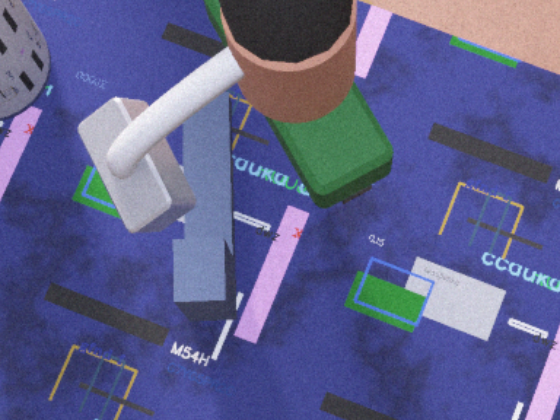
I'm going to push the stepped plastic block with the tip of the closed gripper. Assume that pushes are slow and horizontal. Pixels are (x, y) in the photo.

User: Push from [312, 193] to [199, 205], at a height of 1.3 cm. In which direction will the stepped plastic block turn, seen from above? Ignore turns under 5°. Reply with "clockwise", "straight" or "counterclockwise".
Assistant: counterclockwise
